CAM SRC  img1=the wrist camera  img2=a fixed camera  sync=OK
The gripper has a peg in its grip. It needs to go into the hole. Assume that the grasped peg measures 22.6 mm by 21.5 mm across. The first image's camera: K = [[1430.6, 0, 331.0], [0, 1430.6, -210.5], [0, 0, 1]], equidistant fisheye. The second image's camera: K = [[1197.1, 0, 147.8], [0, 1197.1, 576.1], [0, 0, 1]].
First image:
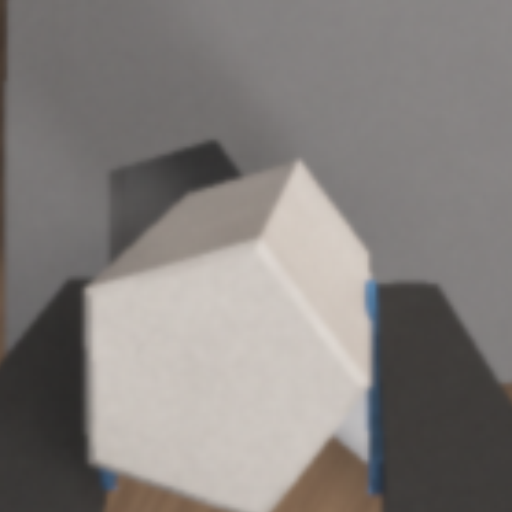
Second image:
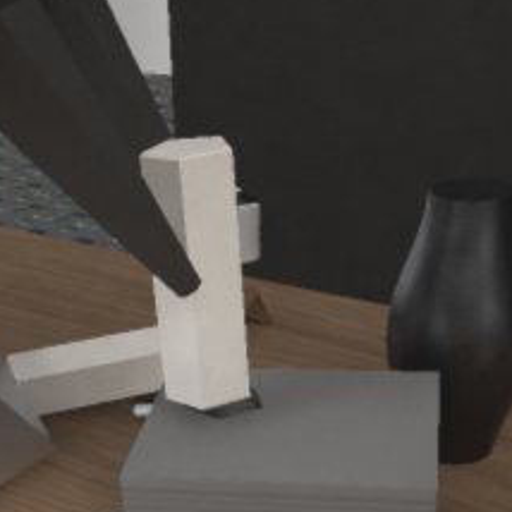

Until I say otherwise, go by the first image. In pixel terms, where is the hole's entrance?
(185, 229)

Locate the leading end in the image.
(268, 252)

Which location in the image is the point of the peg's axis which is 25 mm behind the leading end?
(252, 290)

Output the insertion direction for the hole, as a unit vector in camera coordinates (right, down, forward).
[0.00, 0.21, 0.98]

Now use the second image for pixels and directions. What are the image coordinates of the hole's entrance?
(224, 400)

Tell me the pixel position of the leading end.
(210, 393)

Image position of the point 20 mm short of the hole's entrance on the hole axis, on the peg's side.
(222, 333)

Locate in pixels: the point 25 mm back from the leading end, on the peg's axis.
(202, 304)

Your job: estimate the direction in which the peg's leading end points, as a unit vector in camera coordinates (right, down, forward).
[0.11, 0.85, 0.51]

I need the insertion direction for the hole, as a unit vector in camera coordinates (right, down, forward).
[0.07, 0.84, 0.54]

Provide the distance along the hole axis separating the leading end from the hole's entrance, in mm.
7

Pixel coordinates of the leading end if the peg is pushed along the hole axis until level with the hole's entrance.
(211, 417)

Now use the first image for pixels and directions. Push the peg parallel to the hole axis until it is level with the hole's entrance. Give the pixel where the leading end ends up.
(271, 246)

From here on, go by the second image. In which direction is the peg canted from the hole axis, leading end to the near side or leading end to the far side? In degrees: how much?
1.8 deg to the near side

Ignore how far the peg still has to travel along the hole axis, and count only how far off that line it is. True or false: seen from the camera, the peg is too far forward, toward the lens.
True

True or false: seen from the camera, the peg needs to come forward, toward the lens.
False

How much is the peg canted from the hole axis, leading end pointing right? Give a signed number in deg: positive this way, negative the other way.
2.6

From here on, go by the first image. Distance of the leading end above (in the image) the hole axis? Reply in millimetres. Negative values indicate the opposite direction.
-2

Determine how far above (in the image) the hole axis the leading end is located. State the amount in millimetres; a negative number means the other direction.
-2

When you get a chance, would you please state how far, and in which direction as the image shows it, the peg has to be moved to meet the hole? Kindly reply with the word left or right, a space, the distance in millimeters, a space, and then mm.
left 11 mm

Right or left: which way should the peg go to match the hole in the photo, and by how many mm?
Left, 11 mm
